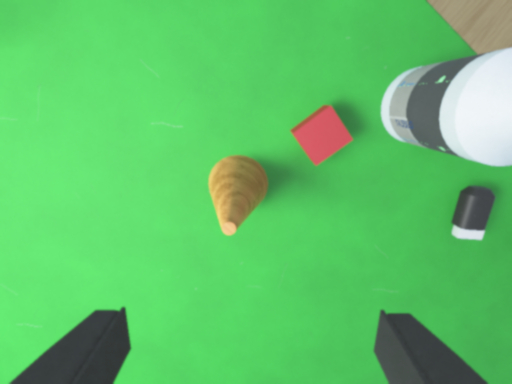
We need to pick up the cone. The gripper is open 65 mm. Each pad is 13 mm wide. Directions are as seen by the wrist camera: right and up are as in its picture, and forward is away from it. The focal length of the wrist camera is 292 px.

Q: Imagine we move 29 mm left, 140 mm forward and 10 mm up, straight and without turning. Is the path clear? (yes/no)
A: yes

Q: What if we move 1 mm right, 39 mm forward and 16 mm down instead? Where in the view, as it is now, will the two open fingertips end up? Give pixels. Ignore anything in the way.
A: (174, 322) and (338, 324)

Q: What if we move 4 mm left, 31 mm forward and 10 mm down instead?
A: (153, 316) and (330, 318)
